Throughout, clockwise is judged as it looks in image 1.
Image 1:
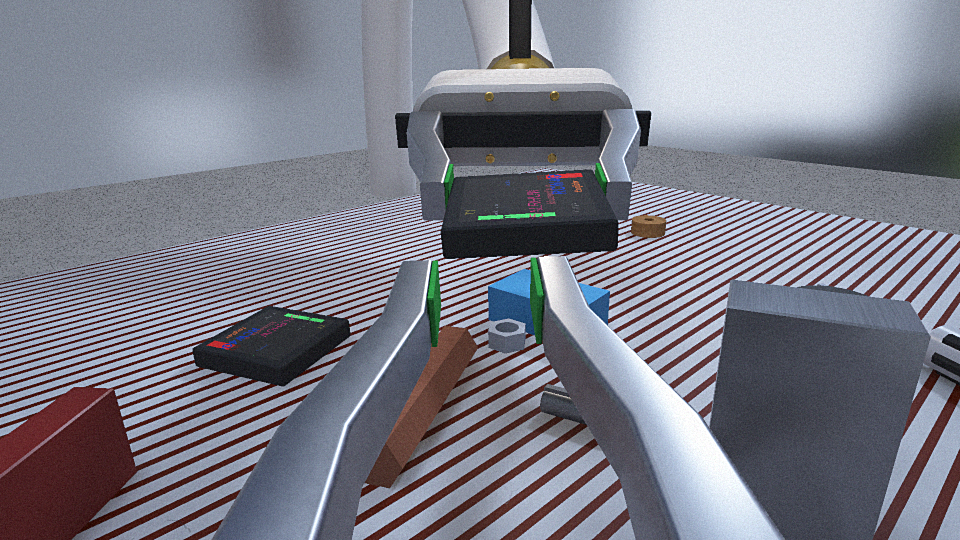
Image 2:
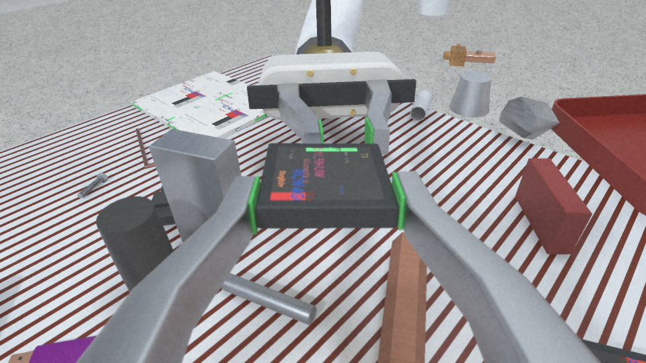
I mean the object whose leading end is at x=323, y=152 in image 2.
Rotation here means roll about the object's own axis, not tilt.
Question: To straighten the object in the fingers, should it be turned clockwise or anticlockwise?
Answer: Clockwise
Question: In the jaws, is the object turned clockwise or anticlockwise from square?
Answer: Anticlockwise
